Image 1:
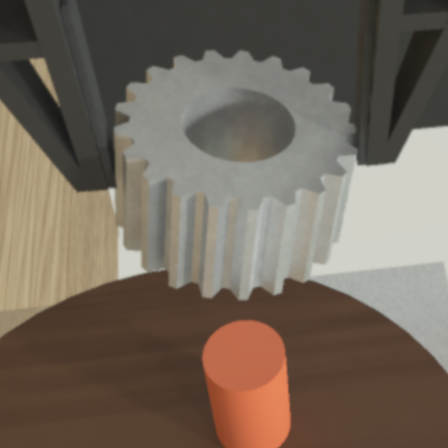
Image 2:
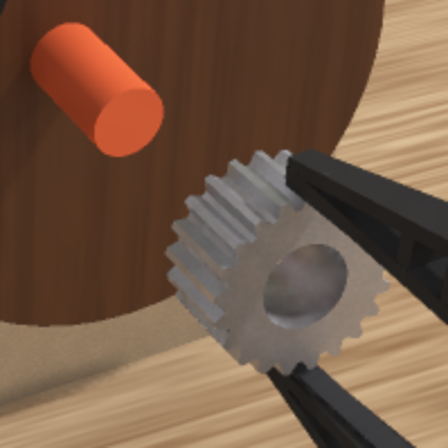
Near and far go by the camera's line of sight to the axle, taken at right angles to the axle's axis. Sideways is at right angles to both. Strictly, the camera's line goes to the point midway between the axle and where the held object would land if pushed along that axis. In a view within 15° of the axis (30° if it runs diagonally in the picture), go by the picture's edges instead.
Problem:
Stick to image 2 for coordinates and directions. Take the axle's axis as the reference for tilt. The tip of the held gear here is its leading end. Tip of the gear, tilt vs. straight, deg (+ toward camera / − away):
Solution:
-10.0°
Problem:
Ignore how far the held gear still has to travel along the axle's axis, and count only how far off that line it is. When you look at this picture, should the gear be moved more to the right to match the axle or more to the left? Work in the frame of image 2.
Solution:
left
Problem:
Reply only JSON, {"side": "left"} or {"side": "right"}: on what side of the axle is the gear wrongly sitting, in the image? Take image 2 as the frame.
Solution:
{"side": "right"}
